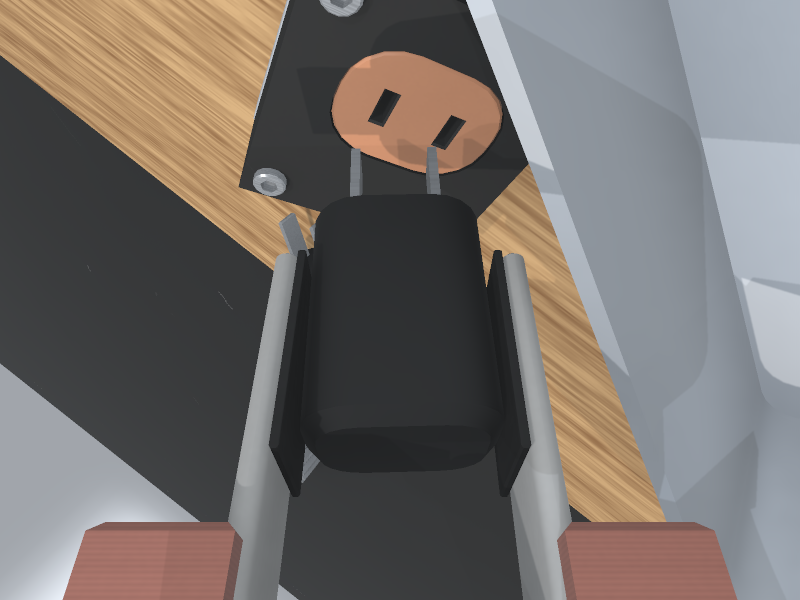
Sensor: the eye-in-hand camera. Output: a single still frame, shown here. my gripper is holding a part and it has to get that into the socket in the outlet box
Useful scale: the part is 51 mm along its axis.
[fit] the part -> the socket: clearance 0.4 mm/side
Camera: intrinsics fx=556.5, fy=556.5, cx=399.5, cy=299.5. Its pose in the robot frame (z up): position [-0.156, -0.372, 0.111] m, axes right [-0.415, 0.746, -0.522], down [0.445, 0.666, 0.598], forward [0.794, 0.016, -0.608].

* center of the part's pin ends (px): [393, 160]
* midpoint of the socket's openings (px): [416, 121]
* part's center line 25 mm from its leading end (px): [397, 277]
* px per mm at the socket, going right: 5.6
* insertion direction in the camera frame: [0.03, -0.86, 0.50]
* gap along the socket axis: 8.5 mm
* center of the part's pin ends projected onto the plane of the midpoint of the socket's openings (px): [395, 125]
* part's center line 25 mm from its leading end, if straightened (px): [387, 283]

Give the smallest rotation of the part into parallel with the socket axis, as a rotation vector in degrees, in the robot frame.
[2, 4, -3]

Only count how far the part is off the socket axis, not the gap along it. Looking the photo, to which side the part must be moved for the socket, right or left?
Right

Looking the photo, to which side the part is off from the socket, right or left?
Left

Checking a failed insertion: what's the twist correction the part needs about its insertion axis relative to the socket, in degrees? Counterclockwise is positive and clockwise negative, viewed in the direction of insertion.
-25°

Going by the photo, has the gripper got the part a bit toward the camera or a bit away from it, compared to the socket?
A bit away from the camera, 1.2 mm.

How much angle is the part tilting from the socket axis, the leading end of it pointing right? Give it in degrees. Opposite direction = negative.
-3

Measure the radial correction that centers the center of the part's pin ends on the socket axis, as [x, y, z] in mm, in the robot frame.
[-2.6, 2.5, -1.6]

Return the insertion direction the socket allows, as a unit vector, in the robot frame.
[0.00, -0.54, -0.84]

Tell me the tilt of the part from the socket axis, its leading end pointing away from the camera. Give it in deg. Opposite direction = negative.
4

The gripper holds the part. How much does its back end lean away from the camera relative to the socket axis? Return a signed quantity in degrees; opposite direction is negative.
-4
